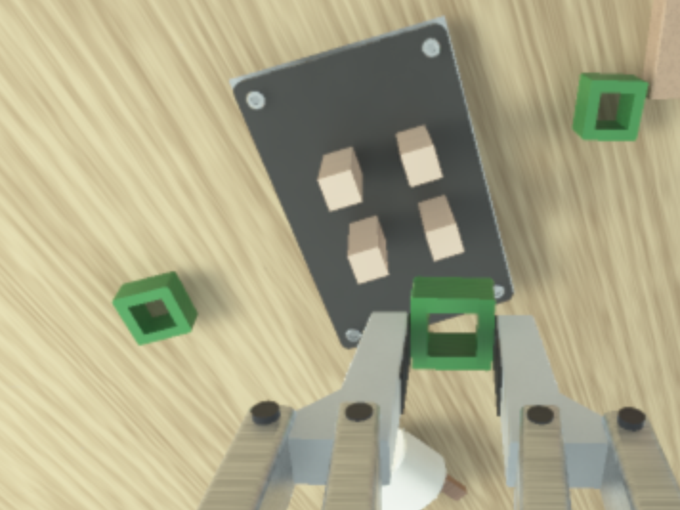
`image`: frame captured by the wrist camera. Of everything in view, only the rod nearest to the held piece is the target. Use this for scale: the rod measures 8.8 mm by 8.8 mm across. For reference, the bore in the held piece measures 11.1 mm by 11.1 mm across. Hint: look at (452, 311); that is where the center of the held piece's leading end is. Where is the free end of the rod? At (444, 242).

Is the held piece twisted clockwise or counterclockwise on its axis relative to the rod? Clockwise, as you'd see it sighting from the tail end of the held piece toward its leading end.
Clockwise
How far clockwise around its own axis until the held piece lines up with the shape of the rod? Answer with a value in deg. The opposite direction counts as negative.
-16
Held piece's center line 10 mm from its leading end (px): (452, 333)
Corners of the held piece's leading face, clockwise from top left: (413, 275), (493, 277), (489, 345), (414, 344)
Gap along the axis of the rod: 35 mm
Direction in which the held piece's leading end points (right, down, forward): [-0.02, -0.48, 0.88]
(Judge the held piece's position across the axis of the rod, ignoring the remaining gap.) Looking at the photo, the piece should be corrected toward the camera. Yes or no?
Yes
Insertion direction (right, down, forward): [-0.15, -0.46, 0.88]
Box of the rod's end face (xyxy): [425, 223, 463, 260]
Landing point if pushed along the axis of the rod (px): (437, 255)
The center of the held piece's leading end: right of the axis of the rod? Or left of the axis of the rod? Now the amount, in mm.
3 mm left
